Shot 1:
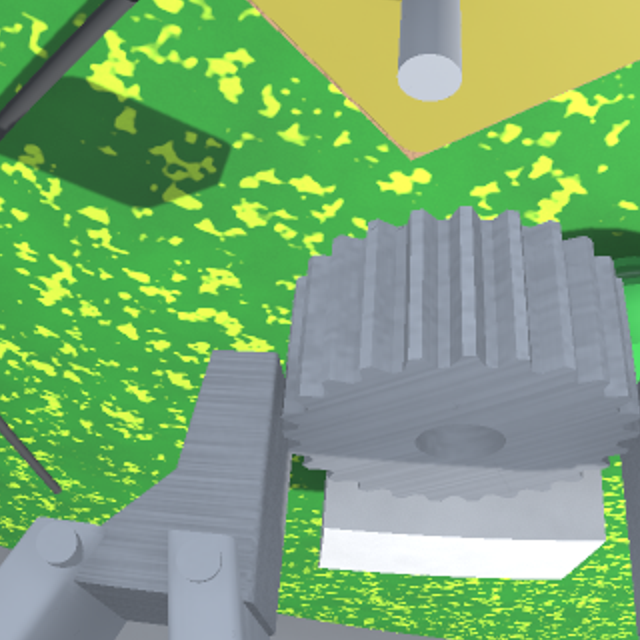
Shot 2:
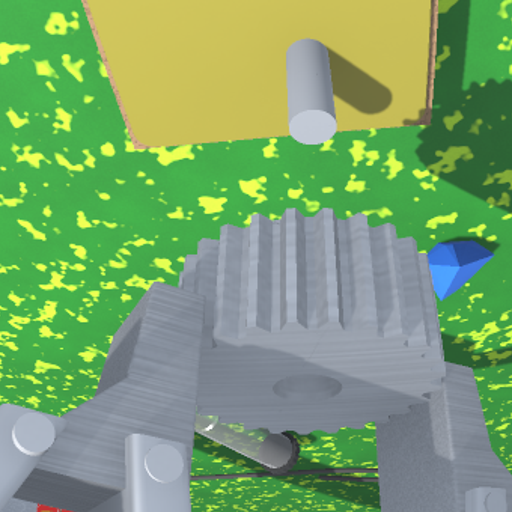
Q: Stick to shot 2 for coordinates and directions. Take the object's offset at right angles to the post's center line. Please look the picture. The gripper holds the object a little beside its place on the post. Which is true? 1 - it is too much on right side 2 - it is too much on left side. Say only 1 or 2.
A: 2
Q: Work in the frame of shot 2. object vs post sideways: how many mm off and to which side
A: 3 mm, left
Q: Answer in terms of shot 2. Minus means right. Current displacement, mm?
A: 3 mm
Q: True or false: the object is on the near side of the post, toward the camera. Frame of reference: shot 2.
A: True
